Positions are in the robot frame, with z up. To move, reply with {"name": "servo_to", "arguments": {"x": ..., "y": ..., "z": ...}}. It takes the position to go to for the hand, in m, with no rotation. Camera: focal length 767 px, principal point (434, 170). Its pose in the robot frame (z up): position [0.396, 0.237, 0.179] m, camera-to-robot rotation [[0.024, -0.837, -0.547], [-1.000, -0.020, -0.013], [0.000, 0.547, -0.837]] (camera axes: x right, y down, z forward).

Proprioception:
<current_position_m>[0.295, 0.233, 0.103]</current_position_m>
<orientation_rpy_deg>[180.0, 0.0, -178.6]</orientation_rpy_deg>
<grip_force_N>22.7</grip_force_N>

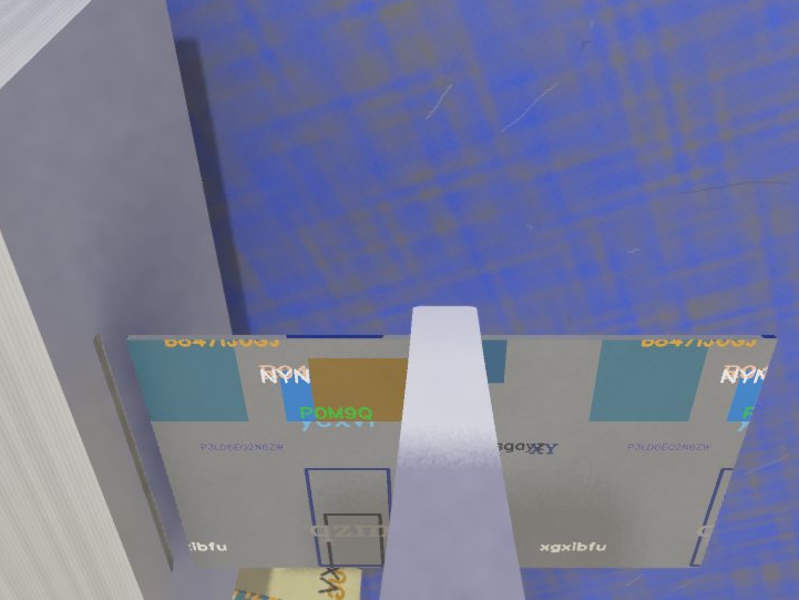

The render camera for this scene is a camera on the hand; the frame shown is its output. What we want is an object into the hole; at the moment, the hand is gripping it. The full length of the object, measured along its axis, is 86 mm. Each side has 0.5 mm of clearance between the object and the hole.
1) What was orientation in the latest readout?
[180.0, 0.0, -178.6]

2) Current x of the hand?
0.295 m

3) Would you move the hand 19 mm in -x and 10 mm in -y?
{"name": "servo_to", "arguments": {"x": 0.276, "y": 0.223, "z": 0.103}}
